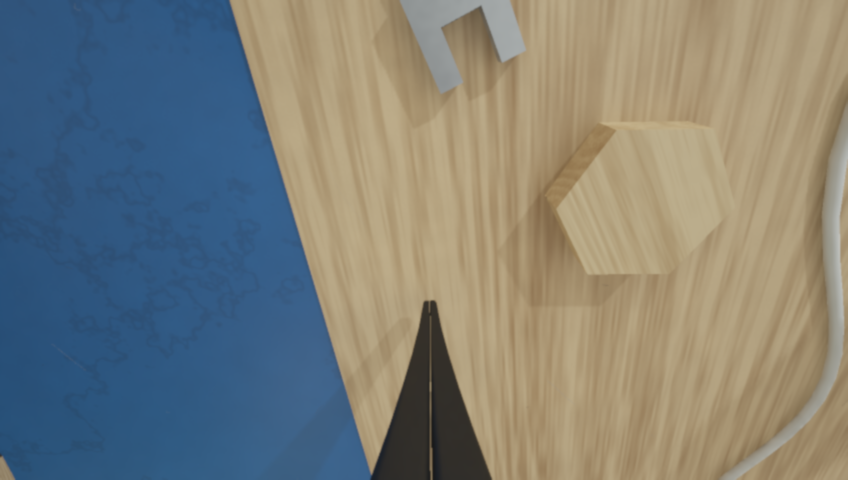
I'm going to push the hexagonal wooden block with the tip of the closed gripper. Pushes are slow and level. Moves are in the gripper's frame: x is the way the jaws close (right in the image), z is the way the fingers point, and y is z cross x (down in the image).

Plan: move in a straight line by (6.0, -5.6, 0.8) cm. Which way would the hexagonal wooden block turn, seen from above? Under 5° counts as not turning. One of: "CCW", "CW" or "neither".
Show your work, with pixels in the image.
The push goes from (429, 303) to (595, 173).
In the image, it goes mostly right.
The center of mass is at (635, 200).
The push's line passes above the center of mass.
Pushing right, above the center of mass, turns it clockwise.
Answer: CW
